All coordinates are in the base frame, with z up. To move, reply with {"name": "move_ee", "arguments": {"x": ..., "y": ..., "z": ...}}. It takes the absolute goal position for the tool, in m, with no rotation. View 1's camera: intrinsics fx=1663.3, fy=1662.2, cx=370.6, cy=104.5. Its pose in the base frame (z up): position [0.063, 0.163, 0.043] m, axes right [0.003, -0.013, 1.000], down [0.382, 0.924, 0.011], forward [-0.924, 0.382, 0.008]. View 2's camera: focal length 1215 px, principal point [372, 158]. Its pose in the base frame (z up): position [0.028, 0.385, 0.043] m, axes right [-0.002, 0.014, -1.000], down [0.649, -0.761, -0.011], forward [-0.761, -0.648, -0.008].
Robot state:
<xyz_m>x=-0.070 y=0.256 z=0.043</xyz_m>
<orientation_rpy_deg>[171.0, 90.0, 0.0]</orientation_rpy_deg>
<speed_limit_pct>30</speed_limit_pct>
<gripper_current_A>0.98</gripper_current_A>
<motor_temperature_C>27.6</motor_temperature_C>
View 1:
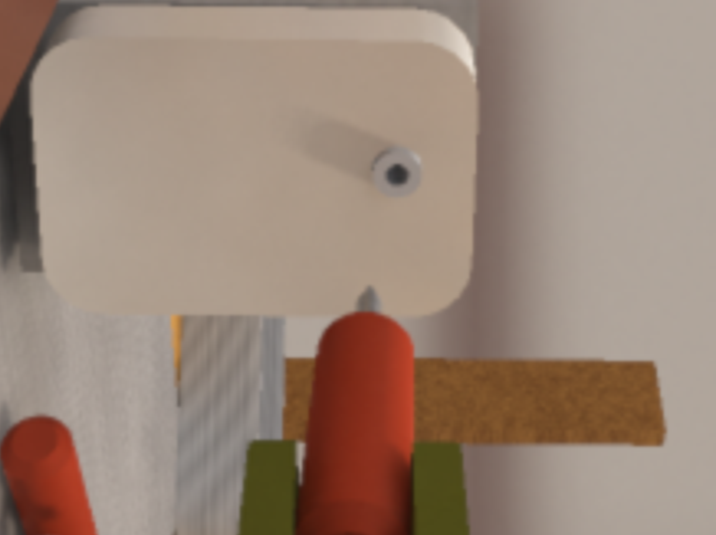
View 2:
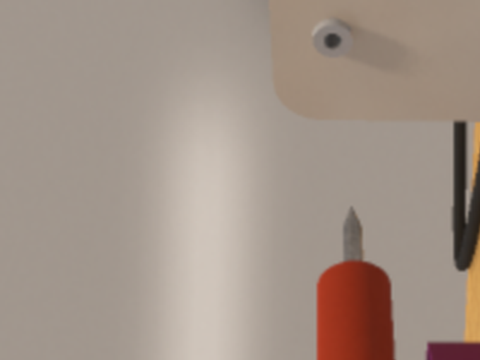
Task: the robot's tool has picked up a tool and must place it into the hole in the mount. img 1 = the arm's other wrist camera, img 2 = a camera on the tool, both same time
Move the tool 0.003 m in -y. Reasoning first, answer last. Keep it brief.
Now at x=-0.070 y=0.256 z=0.043
Move by x=0.000 y=-0.003 z=0.000
x: -0.070 + 0.000 = -0.070
y: 0.256 - 0.003 = 0.253
z: 0.043 + 0.000 = 0.043
Final answer: {"name": "move_ee", "arguments": {"x": -0.070, "y": 0.253, "z": 0.043}}

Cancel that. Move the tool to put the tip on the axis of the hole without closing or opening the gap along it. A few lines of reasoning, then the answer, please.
Now at x=-0.070 y=0.256 z=0.043
Move by x=0.000 y=0.004 z=0.004
x: -0.070 + 0.000 = -0.070
y: 0.256 + 0.004 = 0.260
z: 0.043 + 0.004 = 0.047
Final answer: {"name": "move_ee", "arguments": {"x": -0.070, "y": 0.260, "z": 0.047}}
